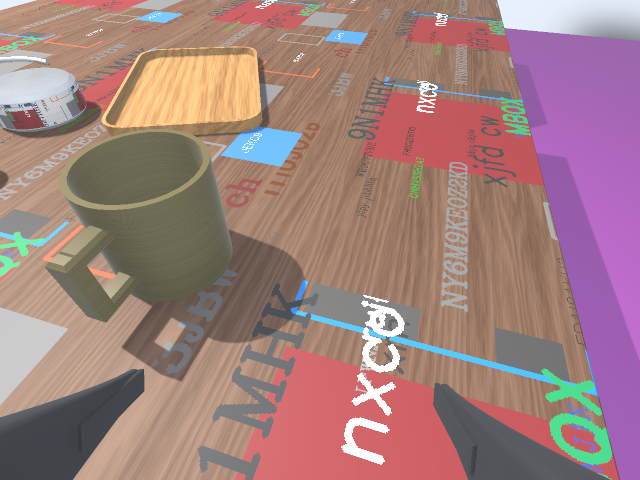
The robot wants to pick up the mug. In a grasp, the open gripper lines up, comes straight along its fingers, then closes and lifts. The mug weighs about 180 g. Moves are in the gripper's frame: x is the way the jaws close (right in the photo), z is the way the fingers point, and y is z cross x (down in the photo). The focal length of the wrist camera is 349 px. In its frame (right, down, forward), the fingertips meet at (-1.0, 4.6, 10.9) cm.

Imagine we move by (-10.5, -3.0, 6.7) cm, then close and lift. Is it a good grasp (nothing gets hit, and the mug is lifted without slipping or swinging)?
Yes.

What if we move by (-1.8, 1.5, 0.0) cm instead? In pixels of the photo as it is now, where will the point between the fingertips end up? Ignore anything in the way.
(230, 429)

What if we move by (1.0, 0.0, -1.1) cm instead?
(319, 408)

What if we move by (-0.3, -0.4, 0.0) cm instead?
(279, 372)

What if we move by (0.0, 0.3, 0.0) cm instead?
(287, 395)
